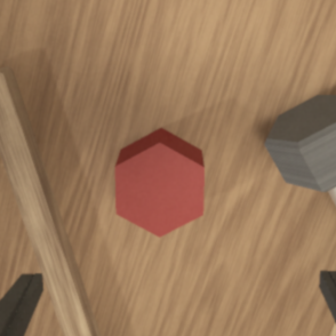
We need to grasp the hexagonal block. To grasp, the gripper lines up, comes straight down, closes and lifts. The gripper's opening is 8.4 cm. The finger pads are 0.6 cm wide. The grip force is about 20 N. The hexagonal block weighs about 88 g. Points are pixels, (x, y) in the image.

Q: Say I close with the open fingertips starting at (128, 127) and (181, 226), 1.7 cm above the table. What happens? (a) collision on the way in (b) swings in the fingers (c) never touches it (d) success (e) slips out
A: d
